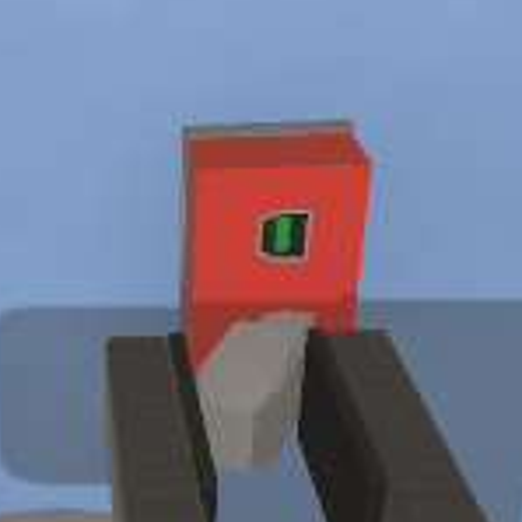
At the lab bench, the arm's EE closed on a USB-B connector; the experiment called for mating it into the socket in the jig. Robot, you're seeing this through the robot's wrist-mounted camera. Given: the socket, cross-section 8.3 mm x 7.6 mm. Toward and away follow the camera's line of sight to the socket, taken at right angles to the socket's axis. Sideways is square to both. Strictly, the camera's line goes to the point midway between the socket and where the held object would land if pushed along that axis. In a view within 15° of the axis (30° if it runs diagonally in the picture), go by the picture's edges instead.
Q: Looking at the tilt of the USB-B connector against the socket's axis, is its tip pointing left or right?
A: Right
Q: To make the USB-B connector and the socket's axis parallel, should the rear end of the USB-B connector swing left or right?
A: Right
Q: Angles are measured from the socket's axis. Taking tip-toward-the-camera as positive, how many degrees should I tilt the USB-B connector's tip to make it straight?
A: 16.5 degrees
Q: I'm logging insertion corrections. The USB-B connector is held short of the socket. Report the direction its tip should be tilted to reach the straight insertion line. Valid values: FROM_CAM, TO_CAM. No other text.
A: TO_CAM
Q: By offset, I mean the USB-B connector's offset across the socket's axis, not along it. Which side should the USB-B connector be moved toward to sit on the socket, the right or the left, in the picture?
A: right
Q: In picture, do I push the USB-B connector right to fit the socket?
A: Yes
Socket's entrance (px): (283, 235)
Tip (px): (287, 335)
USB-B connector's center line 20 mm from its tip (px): (254, 387)
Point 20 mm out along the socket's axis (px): (306, 288)
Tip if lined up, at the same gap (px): (325, 332)
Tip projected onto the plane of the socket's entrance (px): (250, 239)
